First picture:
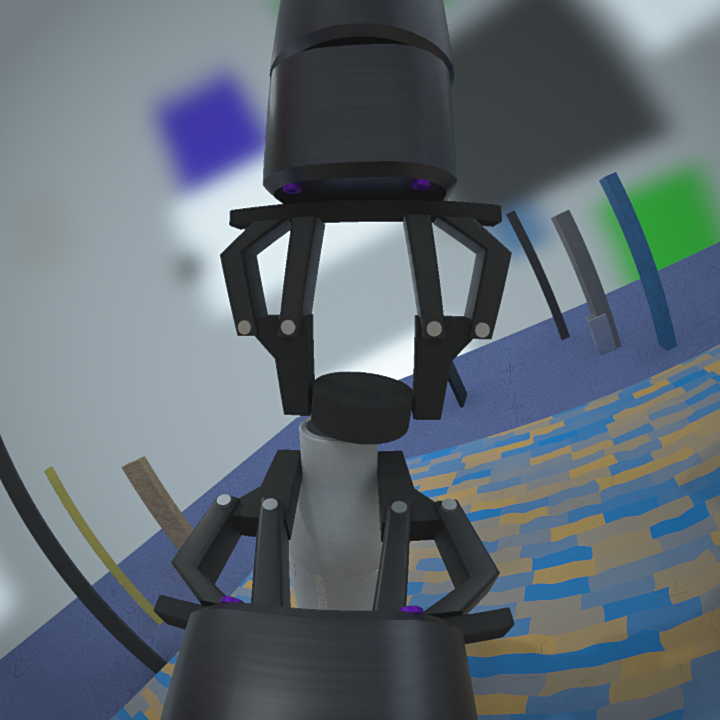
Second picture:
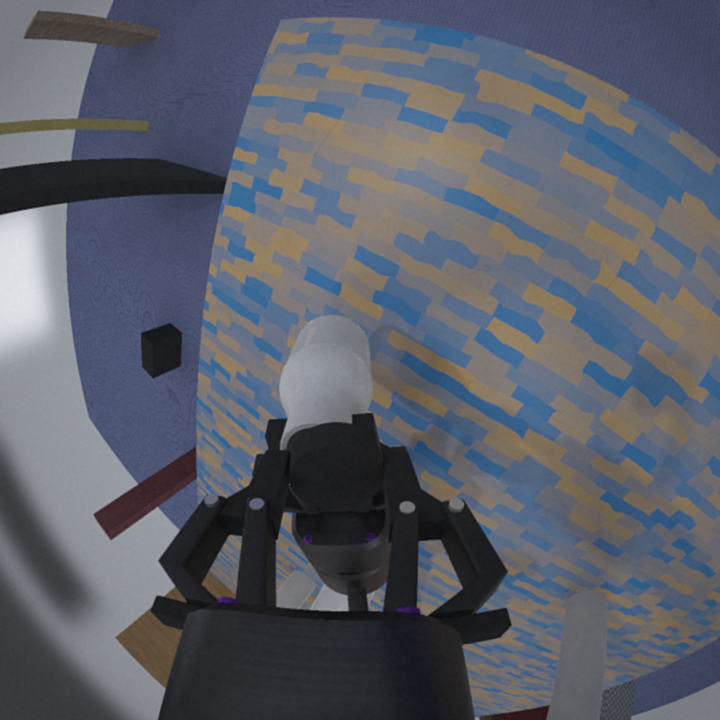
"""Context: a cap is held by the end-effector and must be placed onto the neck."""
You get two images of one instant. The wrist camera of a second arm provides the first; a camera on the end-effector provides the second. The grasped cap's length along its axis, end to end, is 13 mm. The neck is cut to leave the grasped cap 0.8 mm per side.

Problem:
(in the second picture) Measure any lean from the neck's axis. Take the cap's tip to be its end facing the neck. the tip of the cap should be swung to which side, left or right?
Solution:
right
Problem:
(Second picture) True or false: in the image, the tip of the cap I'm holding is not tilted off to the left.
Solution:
False
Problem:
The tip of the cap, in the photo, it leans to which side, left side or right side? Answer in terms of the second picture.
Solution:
left
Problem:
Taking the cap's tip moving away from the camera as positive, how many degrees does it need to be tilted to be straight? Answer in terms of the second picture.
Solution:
2°
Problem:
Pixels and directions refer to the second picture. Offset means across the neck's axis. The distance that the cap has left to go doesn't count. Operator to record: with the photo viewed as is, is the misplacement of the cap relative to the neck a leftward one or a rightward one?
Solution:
Rightward
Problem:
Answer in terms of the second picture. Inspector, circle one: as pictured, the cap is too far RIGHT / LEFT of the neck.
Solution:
Right
